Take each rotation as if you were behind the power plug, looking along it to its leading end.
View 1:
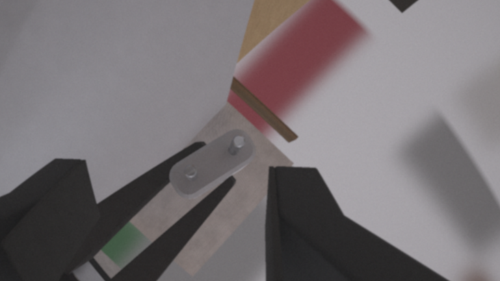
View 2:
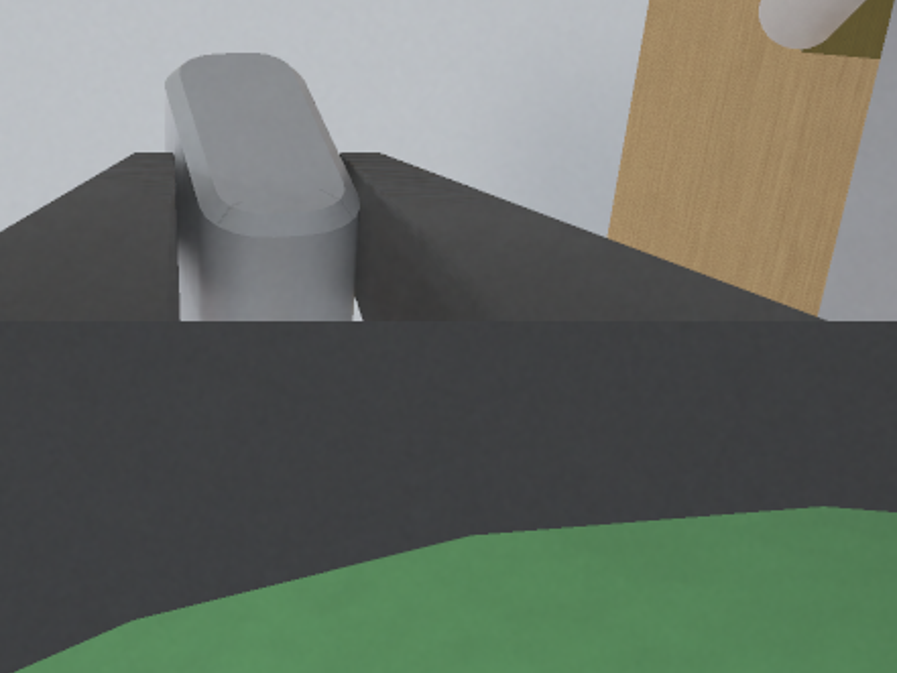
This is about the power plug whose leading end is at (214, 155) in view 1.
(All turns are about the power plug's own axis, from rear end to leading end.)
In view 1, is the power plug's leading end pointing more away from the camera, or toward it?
Toward
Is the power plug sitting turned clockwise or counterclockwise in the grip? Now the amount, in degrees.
8° counterclockwise
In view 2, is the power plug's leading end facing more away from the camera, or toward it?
Away
